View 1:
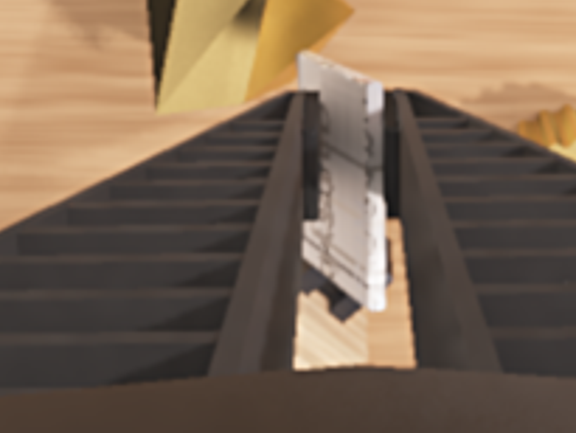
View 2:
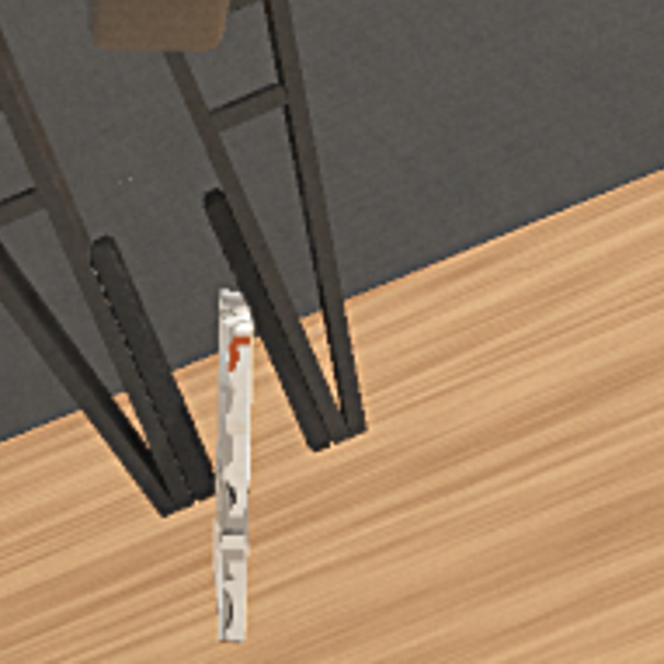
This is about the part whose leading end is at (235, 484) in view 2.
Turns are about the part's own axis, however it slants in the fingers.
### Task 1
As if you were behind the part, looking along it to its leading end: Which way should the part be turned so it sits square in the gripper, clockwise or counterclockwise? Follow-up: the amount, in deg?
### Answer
25 degrees clockwise
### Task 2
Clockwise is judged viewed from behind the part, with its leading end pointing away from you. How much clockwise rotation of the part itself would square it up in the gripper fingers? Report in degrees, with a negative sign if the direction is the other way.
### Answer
25
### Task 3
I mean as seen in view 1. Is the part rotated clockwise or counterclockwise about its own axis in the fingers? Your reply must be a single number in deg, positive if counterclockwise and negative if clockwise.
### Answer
25
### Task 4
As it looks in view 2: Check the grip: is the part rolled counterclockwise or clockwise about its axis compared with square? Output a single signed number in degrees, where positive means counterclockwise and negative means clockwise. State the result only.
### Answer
-25
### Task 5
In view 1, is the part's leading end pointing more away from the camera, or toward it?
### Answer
away
